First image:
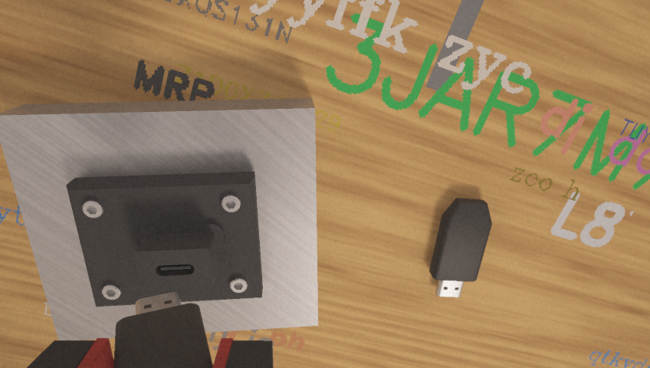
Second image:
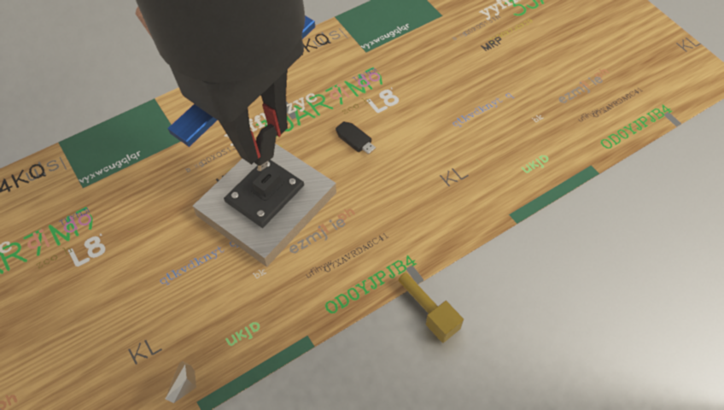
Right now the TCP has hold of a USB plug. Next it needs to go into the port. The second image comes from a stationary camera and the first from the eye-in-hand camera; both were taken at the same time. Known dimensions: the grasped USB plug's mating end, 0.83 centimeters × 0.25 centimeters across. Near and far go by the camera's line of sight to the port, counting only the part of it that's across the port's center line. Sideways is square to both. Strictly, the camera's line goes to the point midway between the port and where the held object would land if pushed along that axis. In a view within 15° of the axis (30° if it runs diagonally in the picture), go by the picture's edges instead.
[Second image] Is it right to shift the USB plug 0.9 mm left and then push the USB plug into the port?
Not yet. That move goes the wrong way. Swing the USB plug's back end 14° left and 11° closer to the camera, pivoting on its tip. Move the USB plug 0.9 mm right. Then guide it straight in.
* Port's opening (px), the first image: [174, 270]
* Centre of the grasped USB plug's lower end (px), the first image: [157, 299]
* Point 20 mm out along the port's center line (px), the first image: [149, 330]
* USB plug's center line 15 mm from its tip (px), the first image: [162, 350]
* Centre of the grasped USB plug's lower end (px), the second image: [262, 167]
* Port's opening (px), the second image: [266, 178]
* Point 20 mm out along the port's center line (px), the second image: [262, 160]
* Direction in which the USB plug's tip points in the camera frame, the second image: [-0.19, 0.70, 0.69]
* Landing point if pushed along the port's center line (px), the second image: [264, 178]
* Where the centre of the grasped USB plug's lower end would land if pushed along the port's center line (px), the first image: [172, 266]

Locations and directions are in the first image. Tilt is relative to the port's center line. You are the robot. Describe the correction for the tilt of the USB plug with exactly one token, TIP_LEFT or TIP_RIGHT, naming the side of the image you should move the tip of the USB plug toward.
TIP_RIGHT

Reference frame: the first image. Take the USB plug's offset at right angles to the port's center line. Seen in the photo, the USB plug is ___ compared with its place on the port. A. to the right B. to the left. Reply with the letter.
B

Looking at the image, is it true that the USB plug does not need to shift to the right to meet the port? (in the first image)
No

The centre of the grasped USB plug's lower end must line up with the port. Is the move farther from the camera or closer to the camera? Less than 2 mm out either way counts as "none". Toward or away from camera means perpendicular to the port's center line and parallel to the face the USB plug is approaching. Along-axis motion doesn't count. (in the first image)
none
